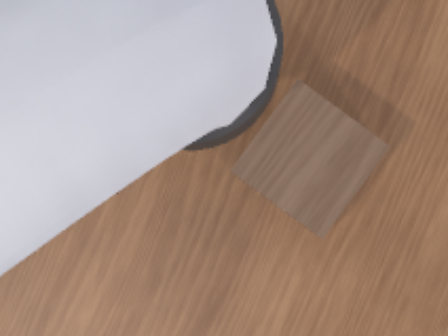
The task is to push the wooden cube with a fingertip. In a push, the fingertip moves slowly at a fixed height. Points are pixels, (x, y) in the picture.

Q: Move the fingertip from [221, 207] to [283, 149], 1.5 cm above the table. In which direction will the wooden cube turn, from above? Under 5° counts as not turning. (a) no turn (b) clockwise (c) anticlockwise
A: b
